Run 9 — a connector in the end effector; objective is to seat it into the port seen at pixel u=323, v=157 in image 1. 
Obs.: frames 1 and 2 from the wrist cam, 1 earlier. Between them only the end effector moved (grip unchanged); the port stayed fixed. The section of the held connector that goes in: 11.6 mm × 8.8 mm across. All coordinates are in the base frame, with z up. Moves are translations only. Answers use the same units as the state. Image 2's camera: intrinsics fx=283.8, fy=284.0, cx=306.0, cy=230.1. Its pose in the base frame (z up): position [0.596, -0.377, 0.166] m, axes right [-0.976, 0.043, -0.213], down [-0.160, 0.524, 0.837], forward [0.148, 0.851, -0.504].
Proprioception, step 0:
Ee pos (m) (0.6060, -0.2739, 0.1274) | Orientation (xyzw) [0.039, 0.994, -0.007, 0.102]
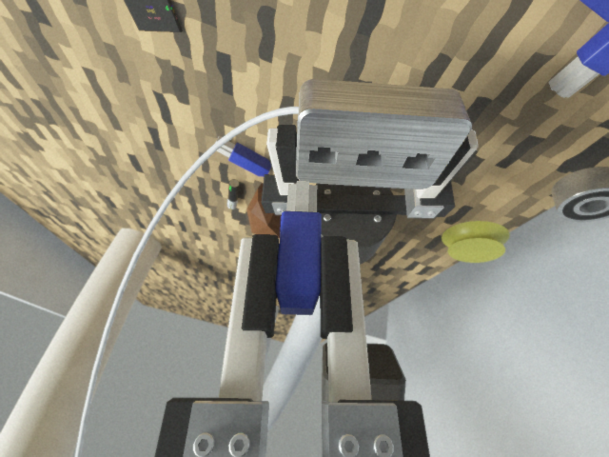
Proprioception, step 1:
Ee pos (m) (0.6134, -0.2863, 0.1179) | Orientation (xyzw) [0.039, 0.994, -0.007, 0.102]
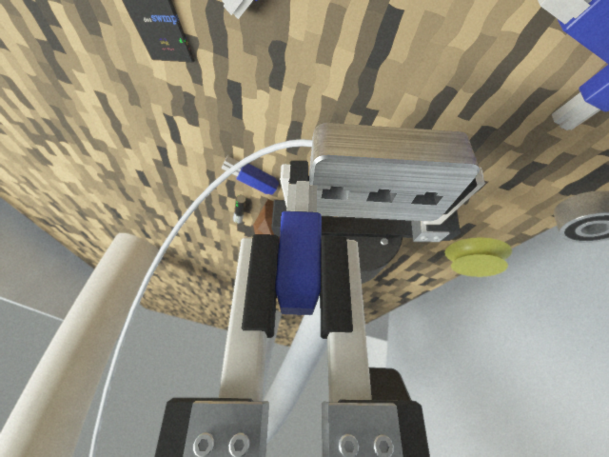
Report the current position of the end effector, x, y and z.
(0.6134, -0.2863, 0.1179)

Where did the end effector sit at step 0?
(0.6060, -0.2739, 0.1274)

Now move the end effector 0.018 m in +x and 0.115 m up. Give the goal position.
(0.6314, -0.2863, 0.2329)
